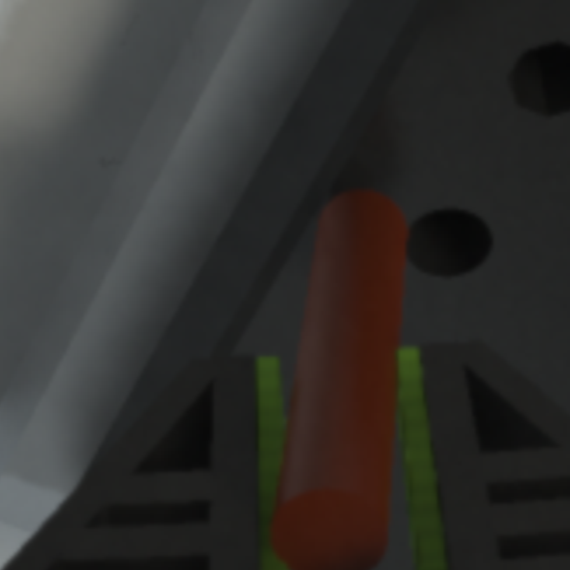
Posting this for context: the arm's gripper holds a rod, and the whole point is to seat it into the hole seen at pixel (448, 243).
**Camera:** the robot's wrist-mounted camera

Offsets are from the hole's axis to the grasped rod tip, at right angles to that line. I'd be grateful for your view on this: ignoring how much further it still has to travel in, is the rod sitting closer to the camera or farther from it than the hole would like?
closer
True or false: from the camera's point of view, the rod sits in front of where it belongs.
True
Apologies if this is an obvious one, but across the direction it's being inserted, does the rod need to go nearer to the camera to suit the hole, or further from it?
further
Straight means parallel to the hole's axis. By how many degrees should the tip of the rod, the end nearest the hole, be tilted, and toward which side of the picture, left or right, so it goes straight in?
3° to the left
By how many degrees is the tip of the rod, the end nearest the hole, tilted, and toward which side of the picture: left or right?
3° to the right
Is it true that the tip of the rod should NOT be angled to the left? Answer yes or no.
no
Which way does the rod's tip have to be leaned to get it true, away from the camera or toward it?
Toward
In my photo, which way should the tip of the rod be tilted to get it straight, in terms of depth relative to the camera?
Toward the camera
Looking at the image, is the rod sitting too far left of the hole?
Yes
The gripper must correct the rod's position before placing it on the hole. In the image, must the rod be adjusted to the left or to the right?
To the right
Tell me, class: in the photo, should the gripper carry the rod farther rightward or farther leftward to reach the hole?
It should carry it farther rightward.
